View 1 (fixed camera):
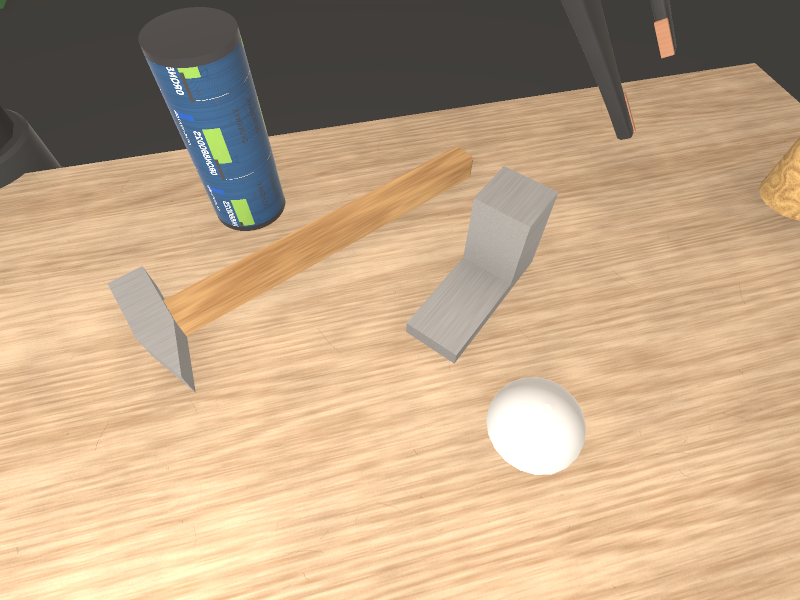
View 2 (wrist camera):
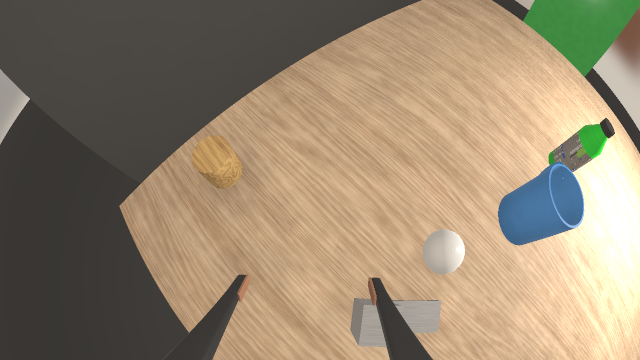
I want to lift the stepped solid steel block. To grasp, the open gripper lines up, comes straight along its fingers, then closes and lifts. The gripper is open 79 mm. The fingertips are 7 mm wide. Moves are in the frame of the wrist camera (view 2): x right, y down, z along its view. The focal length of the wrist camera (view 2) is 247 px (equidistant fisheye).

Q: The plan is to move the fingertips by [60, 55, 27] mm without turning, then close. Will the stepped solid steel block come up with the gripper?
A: No.
